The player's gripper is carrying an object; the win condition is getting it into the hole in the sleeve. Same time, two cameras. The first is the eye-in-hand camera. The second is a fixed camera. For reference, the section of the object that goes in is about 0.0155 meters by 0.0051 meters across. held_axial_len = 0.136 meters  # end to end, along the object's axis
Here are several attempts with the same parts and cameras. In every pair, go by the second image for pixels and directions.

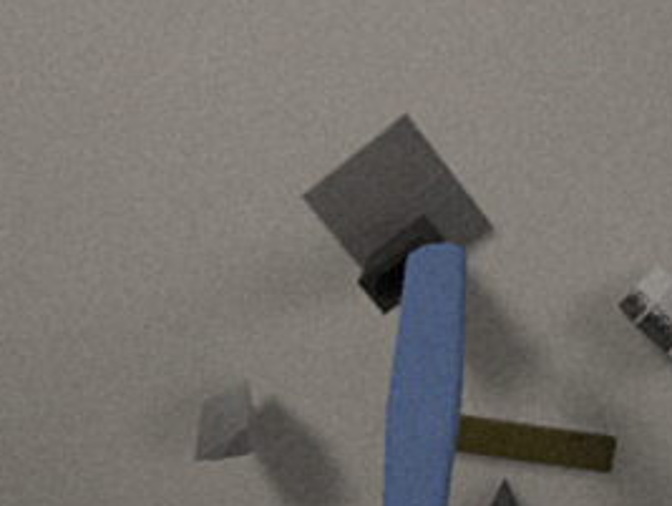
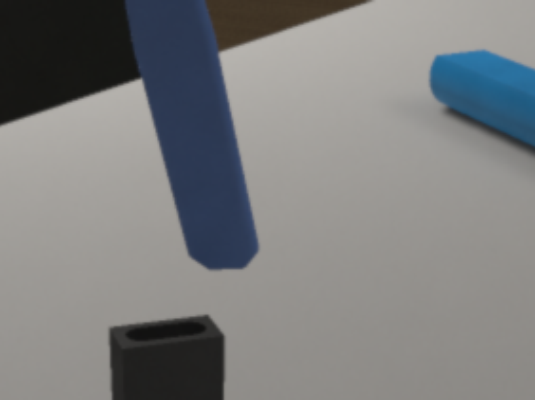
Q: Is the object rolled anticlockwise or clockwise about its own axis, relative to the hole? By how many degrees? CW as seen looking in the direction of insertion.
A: clockwise, 30 degrees

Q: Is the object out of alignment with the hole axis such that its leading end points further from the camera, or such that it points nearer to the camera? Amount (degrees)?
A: further, 21 degrees

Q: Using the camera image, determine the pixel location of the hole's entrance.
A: [166, 331]

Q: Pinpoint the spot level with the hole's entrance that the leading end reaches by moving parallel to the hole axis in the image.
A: [226, 320]

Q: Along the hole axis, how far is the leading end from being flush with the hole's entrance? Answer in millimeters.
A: 13 mm

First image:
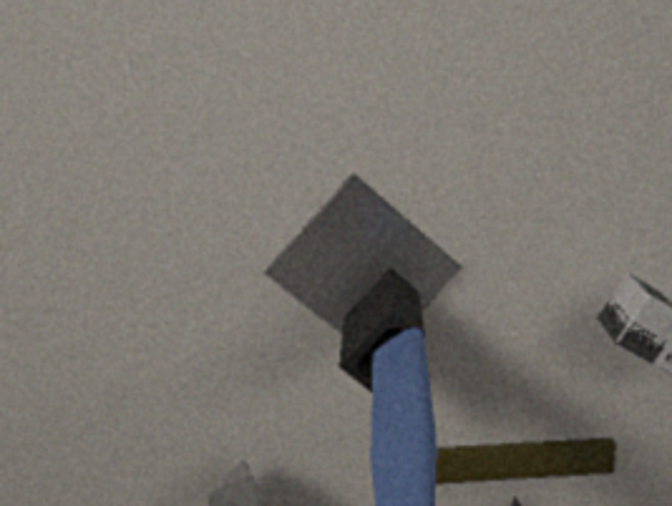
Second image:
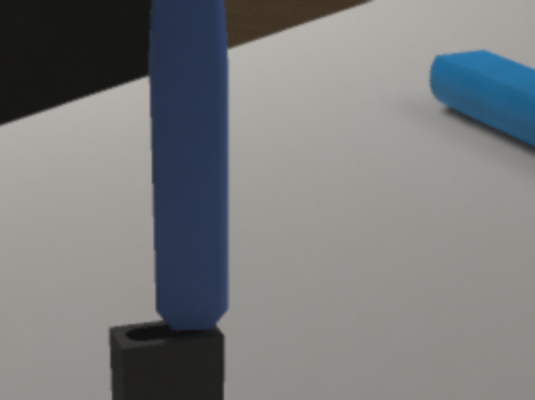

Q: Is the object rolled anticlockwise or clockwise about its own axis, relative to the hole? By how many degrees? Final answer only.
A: clockwise, 14 degrees

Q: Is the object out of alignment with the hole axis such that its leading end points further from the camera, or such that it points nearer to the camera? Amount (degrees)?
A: nearer, 1 degree

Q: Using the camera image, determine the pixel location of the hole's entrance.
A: [166, 331]

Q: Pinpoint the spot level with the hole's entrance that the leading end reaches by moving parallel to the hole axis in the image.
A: [192, 329]

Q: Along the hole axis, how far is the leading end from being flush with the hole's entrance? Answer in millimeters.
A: 1 mm

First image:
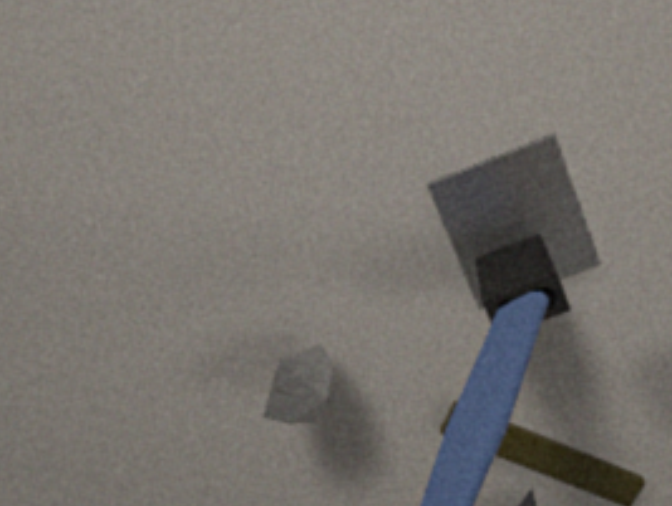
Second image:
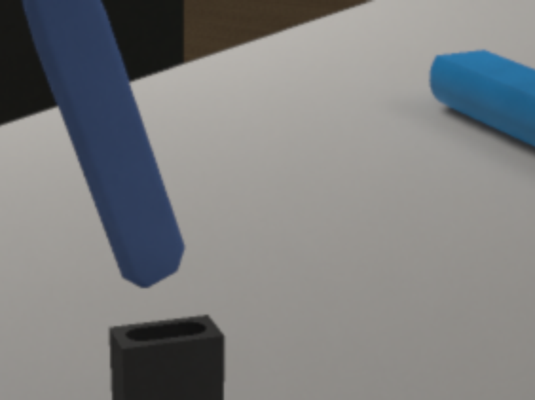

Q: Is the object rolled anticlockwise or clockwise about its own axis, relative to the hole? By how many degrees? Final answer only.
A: anticlockwise, 13 degrees

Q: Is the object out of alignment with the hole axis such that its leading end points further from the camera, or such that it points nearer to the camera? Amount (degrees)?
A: further, 5 degrees

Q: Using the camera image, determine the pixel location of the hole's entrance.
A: [166, 331]

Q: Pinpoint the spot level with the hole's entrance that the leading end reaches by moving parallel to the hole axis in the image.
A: [160, 321]

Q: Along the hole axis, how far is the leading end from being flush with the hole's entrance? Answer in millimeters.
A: 10 mm

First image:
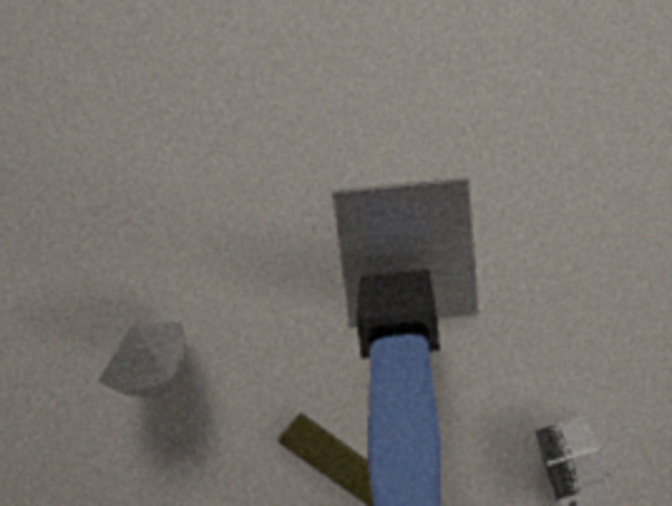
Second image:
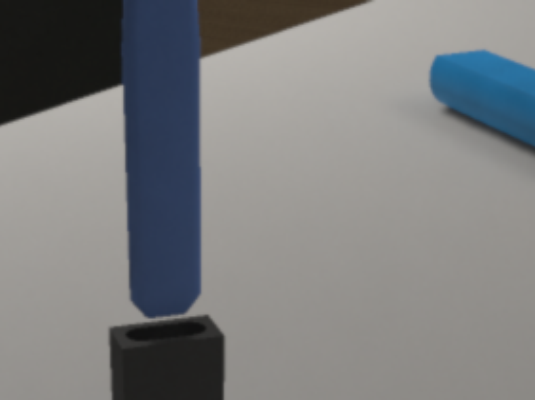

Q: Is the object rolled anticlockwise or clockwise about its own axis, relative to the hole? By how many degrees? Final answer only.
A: 0 degrees

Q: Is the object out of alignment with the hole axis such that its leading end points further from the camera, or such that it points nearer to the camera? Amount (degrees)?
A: 0 degrees

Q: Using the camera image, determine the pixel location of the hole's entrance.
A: [166, 331]

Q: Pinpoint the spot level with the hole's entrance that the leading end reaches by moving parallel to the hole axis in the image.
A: [166, 331]

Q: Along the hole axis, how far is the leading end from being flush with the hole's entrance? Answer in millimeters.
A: 4 mm

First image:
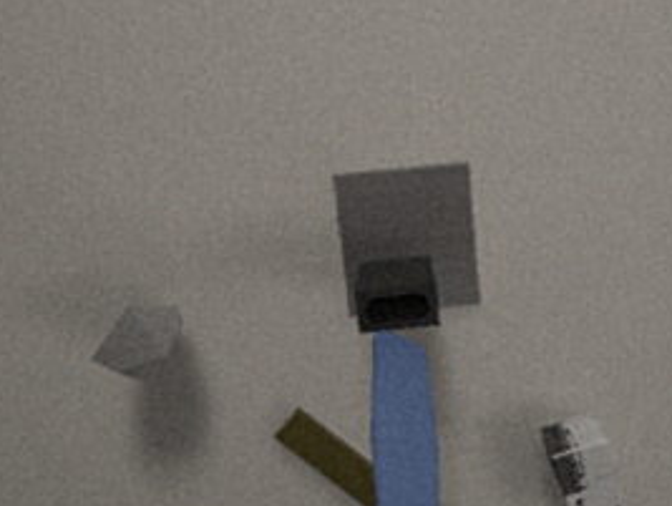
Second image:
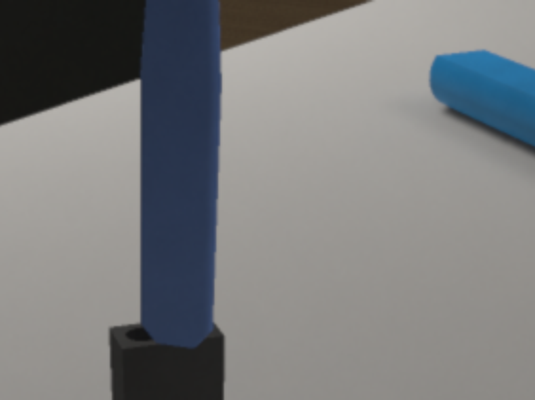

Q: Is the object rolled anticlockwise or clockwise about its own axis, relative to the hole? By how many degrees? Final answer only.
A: clockwise, 31 degrees

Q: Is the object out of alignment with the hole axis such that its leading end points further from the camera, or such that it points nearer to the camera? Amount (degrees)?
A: further, 5 degrees

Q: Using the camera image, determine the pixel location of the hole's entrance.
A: [166, 331]

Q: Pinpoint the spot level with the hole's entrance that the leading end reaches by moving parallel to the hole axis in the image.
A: [176, 347]

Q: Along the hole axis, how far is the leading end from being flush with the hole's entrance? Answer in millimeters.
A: 1 mm
